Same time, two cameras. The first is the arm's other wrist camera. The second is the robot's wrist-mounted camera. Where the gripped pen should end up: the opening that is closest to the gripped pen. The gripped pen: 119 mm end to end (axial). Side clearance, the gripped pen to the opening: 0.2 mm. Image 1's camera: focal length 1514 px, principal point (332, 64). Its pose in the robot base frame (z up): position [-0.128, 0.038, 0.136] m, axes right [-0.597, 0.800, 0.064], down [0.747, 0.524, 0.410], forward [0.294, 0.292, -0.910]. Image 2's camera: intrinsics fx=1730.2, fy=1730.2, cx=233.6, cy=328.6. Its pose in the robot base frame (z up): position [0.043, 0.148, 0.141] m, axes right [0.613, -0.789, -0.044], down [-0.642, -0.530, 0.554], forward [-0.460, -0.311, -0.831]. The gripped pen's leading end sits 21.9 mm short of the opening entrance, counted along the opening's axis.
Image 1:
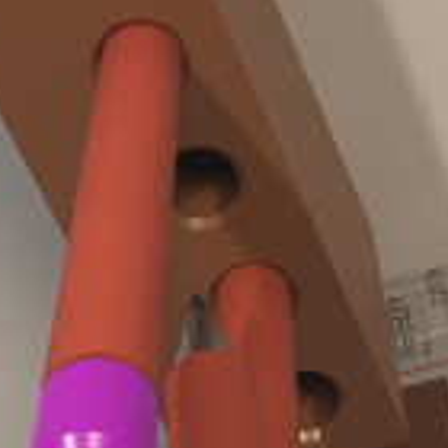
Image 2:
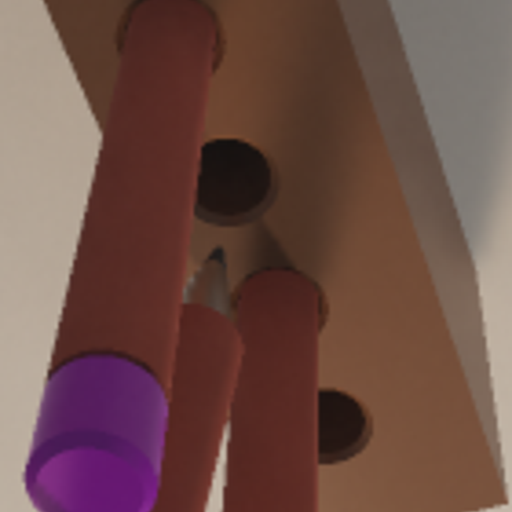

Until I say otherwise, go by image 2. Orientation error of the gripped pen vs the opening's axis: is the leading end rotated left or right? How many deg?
right, 5 degrees
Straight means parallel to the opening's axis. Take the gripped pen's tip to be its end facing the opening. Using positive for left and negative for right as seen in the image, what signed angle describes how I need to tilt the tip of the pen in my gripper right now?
5°
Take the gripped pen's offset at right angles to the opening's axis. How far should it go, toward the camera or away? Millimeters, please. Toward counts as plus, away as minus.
-3 mm
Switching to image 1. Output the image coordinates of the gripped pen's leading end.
(196, 296)
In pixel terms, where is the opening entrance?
(199, 187)
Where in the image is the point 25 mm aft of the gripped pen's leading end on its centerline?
(214, 420)
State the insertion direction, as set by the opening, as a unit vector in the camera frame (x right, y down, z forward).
[-0.06, -0.41, 0.91]
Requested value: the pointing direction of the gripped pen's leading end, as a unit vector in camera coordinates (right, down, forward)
[-0.16, -0.40, 0.90]
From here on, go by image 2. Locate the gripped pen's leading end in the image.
(219, 250)
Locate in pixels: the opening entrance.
(227, 181)
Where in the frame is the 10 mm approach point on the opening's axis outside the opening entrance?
(223, 222)
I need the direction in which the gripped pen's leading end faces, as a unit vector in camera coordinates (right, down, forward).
[0.14, -0.55, 0.82]
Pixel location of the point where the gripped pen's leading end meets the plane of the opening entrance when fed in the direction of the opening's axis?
(228, 158)
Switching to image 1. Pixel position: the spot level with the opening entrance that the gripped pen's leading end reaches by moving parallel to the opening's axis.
(199, 208)
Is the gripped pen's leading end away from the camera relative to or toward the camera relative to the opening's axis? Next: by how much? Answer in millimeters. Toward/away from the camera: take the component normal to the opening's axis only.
away, 3 mm
